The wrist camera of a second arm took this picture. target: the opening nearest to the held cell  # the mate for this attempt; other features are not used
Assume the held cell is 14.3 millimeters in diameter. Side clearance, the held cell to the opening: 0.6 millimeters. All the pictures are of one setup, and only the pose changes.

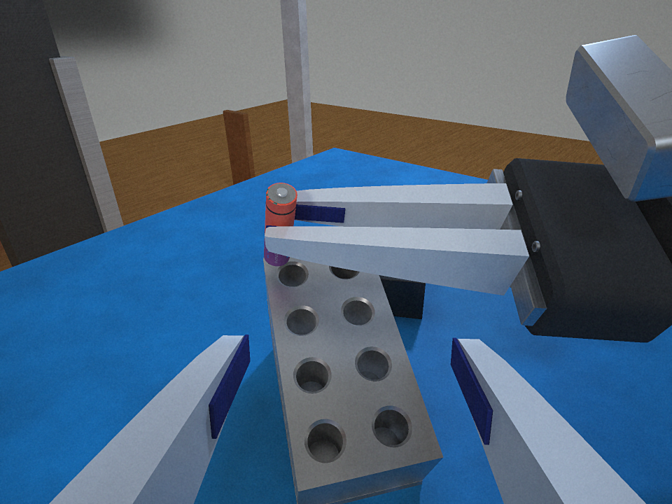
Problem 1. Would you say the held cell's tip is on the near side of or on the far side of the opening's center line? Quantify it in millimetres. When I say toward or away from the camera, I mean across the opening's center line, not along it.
5.3 mm to the far side

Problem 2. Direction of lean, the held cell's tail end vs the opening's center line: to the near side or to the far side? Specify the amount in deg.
4.1° to the near side
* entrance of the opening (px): (292, 274)
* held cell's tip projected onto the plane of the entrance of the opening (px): (277, 267)

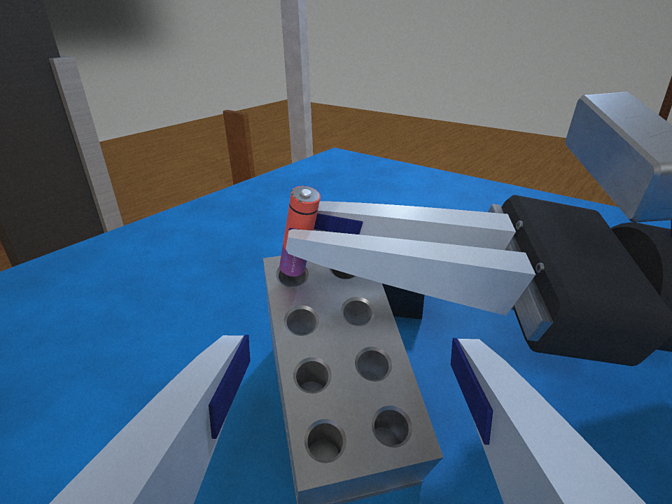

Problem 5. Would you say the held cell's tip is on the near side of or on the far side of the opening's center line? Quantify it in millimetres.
0.2 mm to the far side

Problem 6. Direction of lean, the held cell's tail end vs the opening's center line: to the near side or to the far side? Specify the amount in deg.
7.6° to the far side
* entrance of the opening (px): (292, 274)
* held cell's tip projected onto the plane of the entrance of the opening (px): (292, 273)

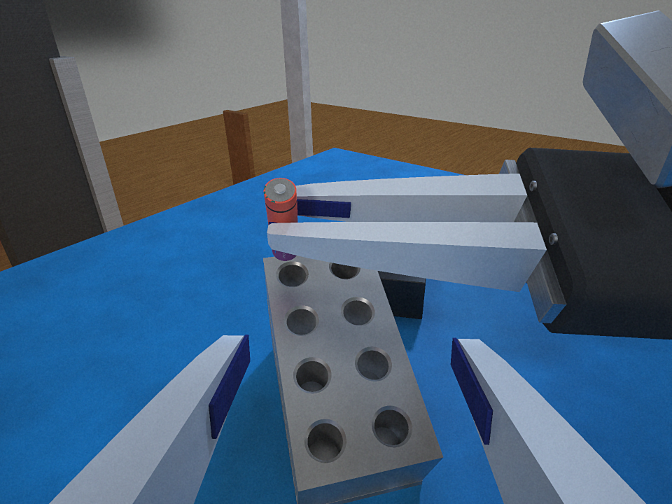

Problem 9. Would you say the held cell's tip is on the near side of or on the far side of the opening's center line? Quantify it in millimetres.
2.5 mm to the far side

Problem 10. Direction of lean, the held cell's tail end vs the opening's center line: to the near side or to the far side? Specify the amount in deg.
8.3° to the near side
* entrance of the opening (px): (292, 274)
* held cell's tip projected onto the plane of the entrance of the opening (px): (286, 270)

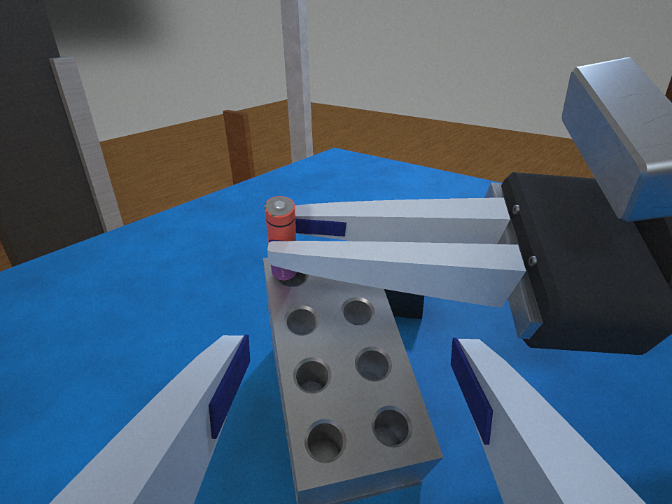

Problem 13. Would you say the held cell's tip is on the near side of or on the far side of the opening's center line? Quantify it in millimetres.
0.6 mm to the far side

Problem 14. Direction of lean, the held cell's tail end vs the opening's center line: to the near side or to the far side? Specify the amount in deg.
0.1° to the far side
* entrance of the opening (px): (292, 274)
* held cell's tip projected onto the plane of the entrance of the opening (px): (284, 273)

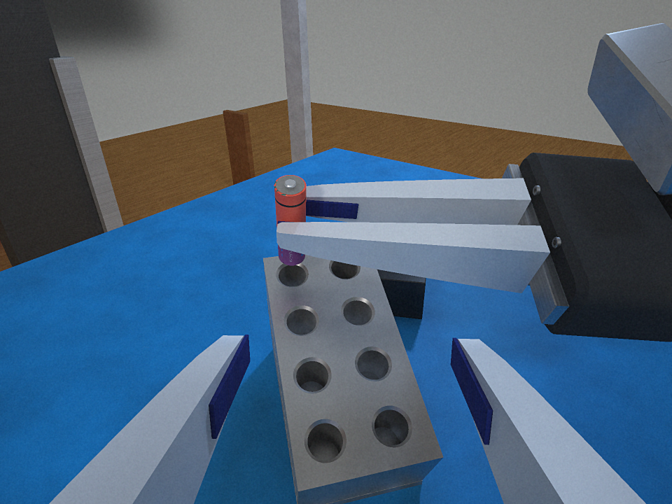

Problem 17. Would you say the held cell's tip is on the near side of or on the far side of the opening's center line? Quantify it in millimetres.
0.0 mm

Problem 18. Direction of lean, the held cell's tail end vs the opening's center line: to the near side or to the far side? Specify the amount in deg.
0.0°
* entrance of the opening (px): (292, 274)
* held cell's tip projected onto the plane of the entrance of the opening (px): (292, 274)

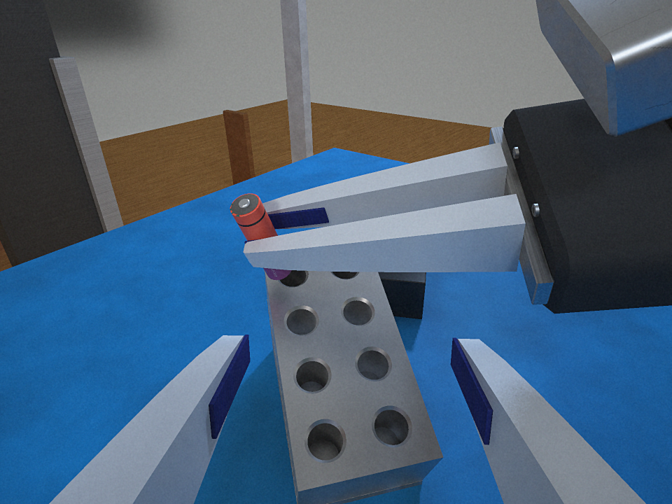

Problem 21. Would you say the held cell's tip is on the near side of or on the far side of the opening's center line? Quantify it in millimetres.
5.4 mm to the near side
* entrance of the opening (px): (292, 274)
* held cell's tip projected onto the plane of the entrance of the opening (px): (280, 282)

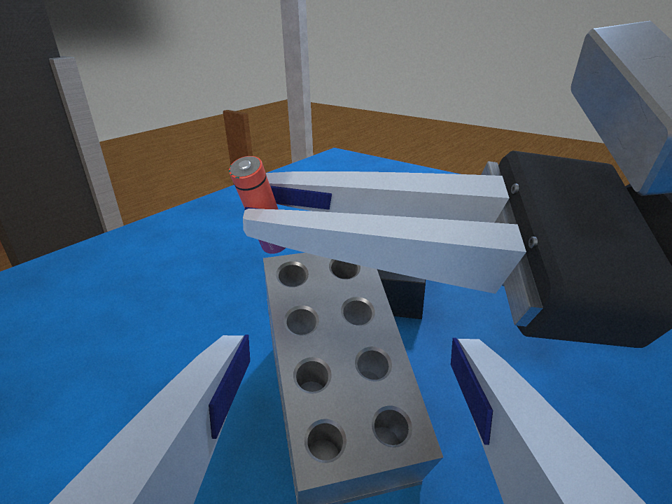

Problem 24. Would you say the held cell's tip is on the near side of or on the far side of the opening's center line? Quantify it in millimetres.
2.4 mm to the near side
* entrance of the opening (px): (292, 274)
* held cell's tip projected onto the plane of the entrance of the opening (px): (277, 278)

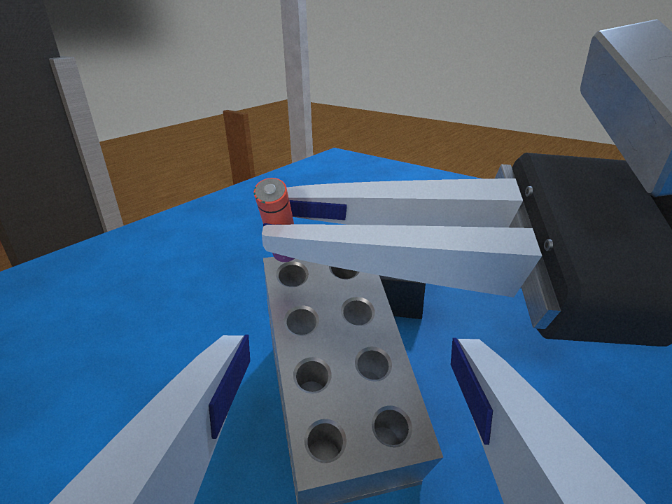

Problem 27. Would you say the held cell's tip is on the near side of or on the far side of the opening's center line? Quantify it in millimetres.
0.5 mm to the far side

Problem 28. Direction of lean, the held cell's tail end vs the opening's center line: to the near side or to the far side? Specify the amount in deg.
7.6° to the near side
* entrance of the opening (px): (292, 274)
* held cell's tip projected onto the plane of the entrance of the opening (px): (286, 273)
